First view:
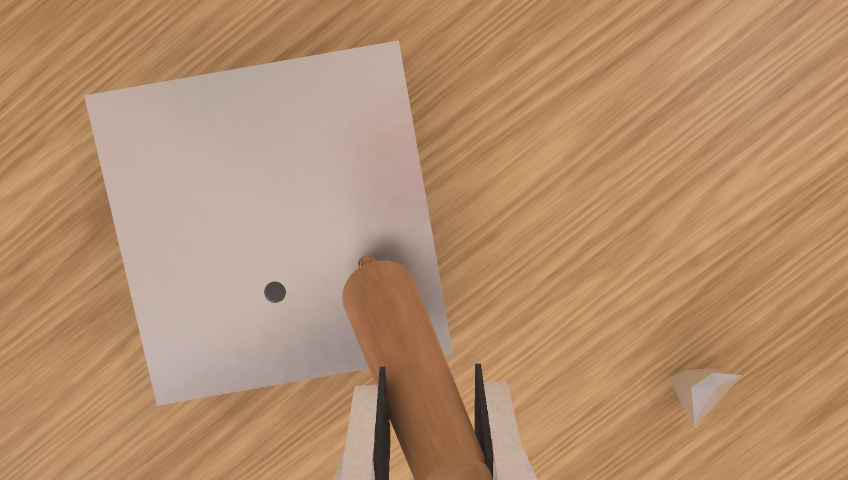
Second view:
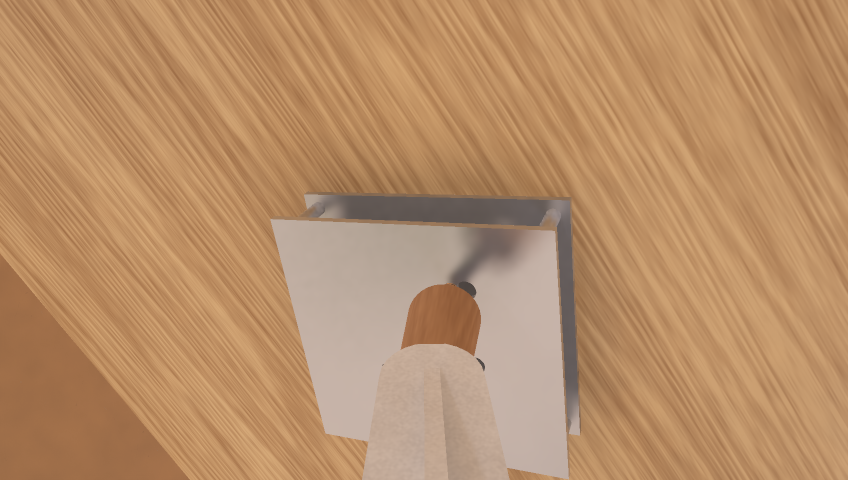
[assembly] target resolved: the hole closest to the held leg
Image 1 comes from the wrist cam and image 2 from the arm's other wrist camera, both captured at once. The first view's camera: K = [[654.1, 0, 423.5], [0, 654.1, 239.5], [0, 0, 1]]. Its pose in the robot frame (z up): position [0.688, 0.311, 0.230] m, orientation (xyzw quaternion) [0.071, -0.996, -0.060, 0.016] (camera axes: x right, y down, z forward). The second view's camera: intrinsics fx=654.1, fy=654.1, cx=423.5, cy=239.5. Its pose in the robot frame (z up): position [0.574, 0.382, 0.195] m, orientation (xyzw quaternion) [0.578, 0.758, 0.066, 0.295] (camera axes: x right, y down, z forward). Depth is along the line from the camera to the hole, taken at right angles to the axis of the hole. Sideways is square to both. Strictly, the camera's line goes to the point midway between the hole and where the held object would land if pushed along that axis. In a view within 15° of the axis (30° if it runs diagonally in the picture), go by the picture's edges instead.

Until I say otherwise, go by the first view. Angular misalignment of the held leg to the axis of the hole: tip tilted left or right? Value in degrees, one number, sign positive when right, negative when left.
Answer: -12.5
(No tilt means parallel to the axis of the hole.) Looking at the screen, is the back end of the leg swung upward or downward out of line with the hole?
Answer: downward
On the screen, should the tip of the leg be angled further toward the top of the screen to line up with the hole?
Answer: No
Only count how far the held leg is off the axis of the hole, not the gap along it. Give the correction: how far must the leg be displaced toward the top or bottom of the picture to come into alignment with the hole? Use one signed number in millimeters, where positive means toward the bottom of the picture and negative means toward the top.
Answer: +4.5 mm
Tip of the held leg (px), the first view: (366, 263)
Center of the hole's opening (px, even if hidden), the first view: (366, 276)
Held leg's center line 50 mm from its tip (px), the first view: (399, 344)
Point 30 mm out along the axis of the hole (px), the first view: (359, 295)
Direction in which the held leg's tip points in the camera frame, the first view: [-0.24, -0.36, 0.90]
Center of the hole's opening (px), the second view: (466, 290)
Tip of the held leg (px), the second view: (449, 291)
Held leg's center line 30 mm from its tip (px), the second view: (442, 329)
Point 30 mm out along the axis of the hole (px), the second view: (432, 344)
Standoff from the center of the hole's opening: 2.8 mm
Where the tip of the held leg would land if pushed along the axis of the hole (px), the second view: (452, 286)
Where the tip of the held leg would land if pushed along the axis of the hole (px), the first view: (367, 261)
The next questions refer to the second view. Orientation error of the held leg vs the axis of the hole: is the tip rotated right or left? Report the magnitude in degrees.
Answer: Left, 8.1°
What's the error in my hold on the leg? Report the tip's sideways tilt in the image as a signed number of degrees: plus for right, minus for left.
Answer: -8.1°
